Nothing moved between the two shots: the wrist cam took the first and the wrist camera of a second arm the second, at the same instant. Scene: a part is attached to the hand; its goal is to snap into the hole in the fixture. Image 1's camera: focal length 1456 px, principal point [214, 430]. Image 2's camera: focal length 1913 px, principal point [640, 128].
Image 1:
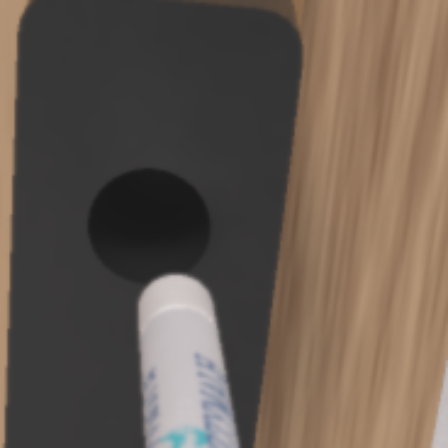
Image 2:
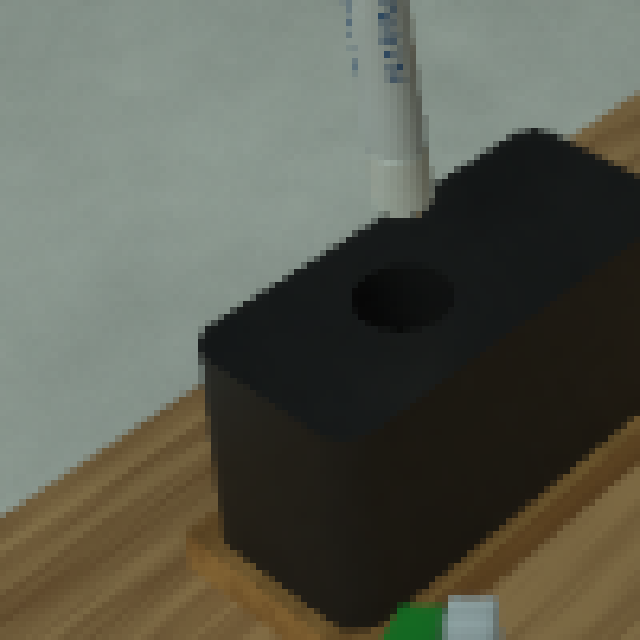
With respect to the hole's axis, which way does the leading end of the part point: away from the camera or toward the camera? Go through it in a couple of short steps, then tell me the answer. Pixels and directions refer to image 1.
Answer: If it were straight, the part would be seen about 24° from end-on
It's seen about 22° from end-on
Its back end leans 24 - 22 = 2° toward the camera, so its leading end points away from the camera
Answer: away

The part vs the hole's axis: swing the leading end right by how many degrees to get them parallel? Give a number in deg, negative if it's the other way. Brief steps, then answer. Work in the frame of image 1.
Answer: Leading end at [175, 307]
30 mm back along its center line: [189, 421]
If it were straight, that would be at [169, 433]
The difference has a component of 18.7 px right
At about 10.31 px/mm, that's 18.7 / 10.31 = 1.8 mm
Its back end leans asin(1.8 / 30) = 3° that way, so its leading end points left
Answer: 3

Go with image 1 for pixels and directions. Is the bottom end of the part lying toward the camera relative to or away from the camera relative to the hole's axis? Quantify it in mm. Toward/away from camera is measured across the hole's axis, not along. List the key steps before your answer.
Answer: Image 1: leading end at [175, 307], hole at [149, 227]
Image 2: leading end at [404, 204], hole at [403, 297]
Let g be the gap along the axis, d the offset away from image 1's camera, and s the offset to the right in image 1
s ≈ 3.7 mm
In image 1 it looks 8.7 mm out along the axis: 0.36 g + 0.93 d - 0.03 s = 8.7
In image 2 it looks 13.2 mm out along the axis: 0.77 g + 0.44 d + 0.46 s = 13.2
Solving: g = 12.2 mm, d = 4.7 mm
Answer: 4.7 mm away
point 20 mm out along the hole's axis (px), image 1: [142, 294]
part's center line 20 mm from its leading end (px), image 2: [388, 87]
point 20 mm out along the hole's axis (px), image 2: [397, 185]
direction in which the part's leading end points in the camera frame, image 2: [0.04, 0.82, 0.57]
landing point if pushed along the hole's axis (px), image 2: [407, 270]
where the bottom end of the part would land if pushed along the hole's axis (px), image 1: [177, 266]
